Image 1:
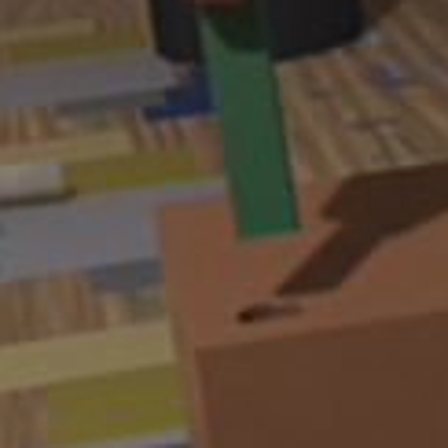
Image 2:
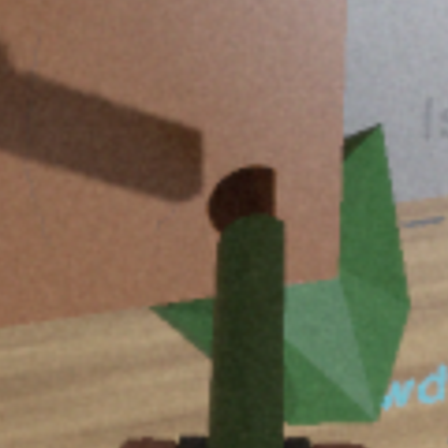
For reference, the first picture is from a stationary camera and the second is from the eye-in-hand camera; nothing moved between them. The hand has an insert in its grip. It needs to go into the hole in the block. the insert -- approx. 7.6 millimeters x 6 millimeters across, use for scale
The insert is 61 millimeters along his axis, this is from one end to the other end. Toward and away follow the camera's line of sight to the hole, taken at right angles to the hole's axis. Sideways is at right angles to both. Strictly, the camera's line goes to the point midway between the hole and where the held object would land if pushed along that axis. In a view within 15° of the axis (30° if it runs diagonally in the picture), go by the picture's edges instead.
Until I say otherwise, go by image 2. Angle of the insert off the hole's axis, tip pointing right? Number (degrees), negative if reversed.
15
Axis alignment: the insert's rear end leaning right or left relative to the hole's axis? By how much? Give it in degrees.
left, 15 degrees
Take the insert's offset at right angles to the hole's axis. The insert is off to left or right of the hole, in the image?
Left
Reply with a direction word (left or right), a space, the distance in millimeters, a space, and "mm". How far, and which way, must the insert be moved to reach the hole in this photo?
right 1.0 mm
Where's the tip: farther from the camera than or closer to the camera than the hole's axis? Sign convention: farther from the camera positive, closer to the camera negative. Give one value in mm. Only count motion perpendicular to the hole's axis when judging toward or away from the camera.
-1.6
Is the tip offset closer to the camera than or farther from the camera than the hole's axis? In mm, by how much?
closer, 1.6 mm
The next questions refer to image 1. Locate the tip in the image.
[269, 235]
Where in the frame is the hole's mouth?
[270, 312]
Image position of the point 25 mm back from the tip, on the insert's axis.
[233, 24]
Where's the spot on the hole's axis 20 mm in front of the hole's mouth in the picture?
[248, 151]
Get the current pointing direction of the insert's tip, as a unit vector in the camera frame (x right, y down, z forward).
[0.15, 0.98, 0.11]
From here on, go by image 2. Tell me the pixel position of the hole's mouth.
[250, 203]
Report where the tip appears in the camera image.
[259, 250]
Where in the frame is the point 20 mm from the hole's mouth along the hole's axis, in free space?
[308, 330]
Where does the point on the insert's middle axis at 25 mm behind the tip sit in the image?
[255, 432]
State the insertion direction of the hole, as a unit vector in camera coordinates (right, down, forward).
[-0.22, -0.60, 0.77]
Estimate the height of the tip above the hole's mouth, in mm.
9.1 mm
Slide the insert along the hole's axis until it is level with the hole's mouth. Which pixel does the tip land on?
[234, 195]
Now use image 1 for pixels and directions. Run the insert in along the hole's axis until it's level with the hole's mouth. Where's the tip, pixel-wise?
[279, 306]
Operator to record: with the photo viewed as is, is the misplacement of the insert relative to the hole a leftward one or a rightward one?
Rightward
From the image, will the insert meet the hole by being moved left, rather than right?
Yes
